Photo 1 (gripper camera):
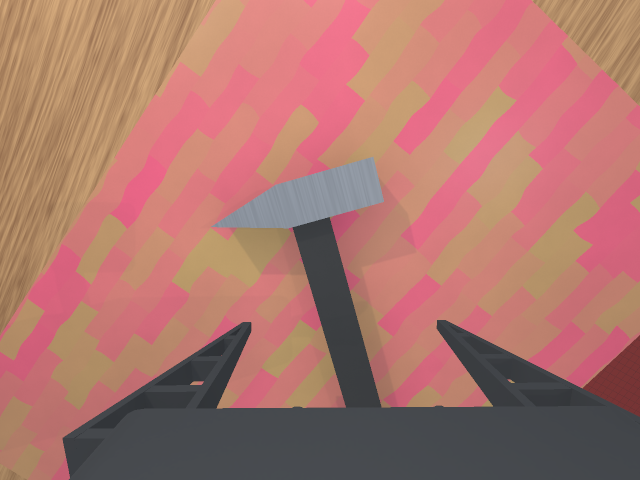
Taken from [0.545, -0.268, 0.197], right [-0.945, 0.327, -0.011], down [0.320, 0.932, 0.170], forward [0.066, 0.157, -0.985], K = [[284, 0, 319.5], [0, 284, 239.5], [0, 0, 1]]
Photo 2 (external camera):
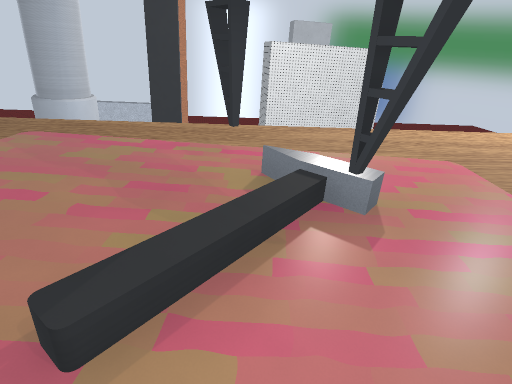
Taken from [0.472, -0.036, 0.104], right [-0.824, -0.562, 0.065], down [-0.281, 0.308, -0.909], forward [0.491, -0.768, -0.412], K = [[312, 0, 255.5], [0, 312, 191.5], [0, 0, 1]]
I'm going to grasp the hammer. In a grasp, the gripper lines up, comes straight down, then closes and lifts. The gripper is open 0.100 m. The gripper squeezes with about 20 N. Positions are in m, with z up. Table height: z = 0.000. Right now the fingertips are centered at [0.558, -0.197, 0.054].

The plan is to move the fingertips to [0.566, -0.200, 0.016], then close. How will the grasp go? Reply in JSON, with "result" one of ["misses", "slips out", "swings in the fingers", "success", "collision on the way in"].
{"result": "swings in the fingers"}

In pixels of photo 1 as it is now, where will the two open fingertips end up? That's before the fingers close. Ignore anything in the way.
[253, 298] and [401, 296]

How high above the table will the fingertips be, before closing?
0.016 m

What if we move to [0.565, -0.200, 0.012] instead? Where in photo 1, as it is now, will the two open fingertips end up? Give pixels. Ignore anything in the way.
[255, 296] and [400, 294]

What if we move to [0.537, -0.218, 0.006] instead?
[286, 256] and [430, 254]
